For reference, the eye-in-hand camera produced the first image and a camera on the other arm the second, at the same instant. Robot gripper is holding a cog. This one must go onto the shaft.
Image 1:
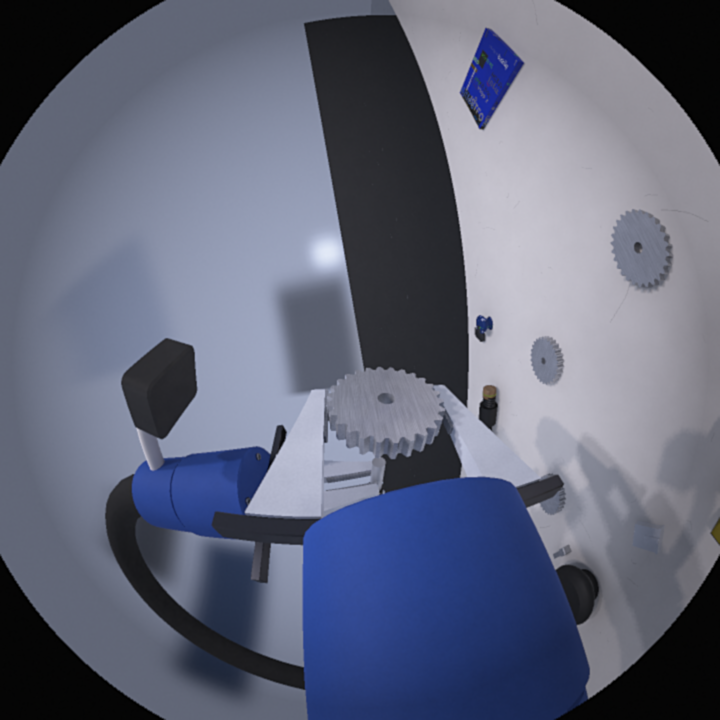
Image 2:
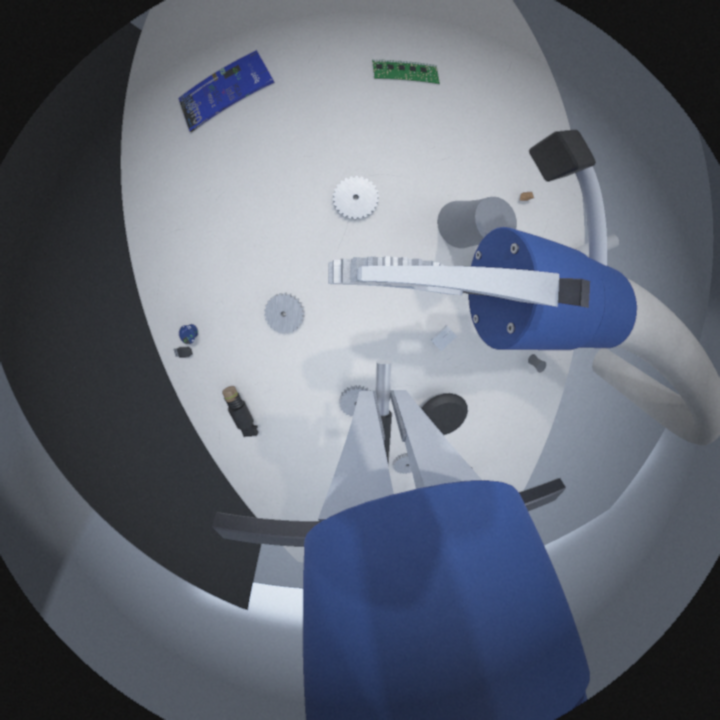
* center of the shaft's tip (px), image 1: x=378, y=462
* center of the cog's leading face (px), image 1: x=384, y=414
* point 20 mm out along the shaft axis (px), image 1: x=381, y=438
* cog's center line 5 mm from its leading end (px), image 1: x=385, y=405
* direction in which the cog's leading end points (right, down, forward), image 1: [-0.03, 0.86, 0.50]
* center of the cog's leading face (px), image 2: x=385, y=284
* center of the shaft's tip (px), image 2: x=383, y=361
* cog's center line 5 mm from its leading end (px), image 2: x=385, y=273
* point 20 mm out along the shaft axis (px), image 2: x=384, y=319
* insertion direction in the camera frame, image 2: [-0.01, 0.96, 0.27]
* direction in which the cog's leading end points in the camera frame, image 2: [-0.01, 0.96, 0.27]
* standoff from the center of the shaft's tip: 36 mm
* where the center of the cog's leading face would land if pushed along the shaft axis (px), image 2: x=383, y=361
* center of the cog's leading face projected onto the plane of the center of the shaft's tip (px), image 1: x=378, y=462
